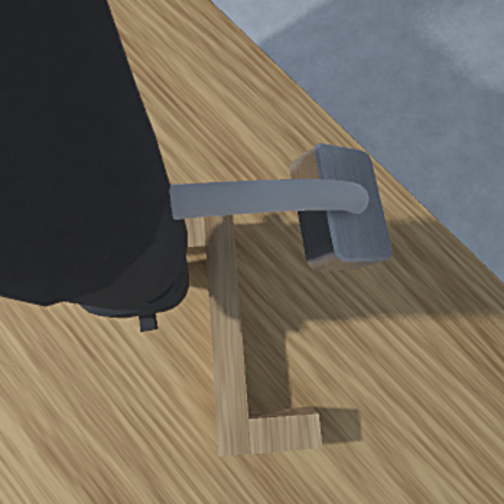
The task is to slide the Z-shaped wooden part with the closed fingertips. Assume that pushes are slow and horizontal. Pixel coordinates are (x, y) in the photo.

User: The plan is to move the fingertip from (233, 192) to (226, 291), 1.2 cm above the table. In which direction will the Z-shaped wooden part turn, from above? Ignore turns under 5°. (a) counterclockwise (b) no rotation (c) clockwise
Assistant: b
